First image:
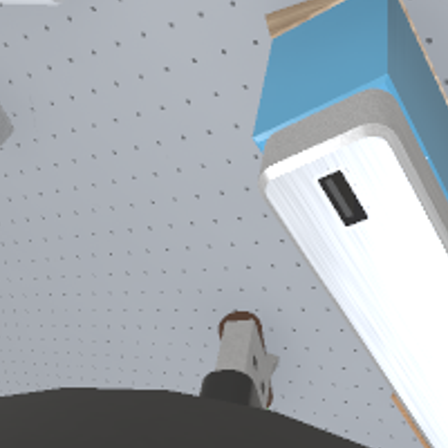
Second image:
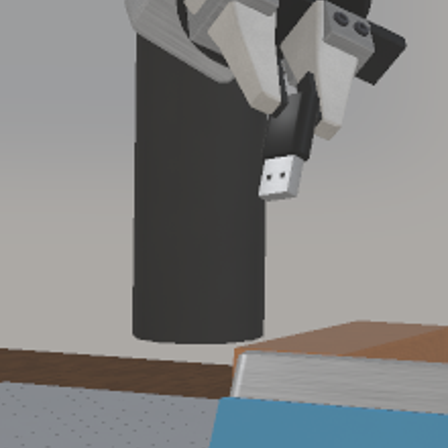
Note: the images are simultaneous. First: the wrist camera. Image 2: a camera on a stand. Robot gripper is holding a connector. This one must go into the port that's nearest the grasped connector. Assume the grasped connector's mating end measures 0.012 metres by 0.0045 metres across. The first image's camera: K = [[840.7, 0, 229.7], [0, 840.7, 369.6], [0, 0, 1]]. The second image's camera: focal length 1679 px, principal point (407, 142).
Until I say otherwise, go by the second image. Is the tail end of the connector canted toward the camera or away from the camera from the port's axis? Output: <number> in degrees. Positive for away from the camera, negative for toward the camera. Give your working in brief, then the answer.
Tip at (277, 196)
30 mm back along its center line: (295, 105)
If it were straight, that would be at (296, 105)
The difference has a component of 0.4 px away from the camera
At about 1.28 px/mm, that's 0.4 / 1.28 = 0.3 mm
Its tail end leans asin(0.3 / 30) = 1° that way, so its tip points toward the camera
So: +1

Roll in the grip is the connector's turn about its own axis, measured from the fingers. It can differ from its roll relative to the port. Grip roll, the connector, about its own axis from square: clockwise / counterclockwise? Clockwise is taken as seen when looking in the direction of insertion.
Counterclockwise

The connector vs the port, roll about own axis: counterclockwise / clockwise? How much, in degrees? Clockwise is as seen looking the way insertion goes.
Clockwise, 18°

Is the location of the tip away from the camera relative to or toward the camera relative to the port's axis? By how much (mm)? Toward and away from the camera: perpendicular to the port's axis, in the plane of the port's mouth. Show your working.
The second image: tip at (277, 196), port at (292, 365)
The first image: tip at (248, 348), port at (343, 199)
Let g be the gap along the axis, d the offset away from the second image's camera, and s the offset to the right in the second image
s ≈ -14.2 mm
In the second image it looks 47.4 mm out along the axis: 0.97 g - 0.24 d = 47.4
In the first image it looks -12.7 mm across the axis (right is positive): 0.55 d + 0.84 s = -12.7
Solving: g = 48.5 mm, d = -1.4 mm
So: Toward, 1.4 mm
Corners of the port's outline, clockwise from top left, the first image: (316, 179), (340, 169), (369, 218), (346, 227)
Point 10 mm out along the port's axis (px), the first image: (341, 230)
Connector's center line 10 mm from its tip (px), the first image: (240, 397)
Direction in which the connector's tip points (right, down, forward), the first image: [0.14, -0.71, 0.69]
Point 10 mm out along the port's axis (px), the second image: (299, 332)
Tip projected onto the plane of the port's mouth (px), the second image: (243, 354)
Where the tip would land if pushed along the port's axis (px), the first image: (278, 167)

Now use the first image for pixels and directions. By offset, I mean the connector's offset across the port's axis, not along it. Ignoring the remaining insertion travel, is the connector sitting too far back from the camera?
No.

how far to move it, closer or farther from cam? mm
farther, 5.7 mm
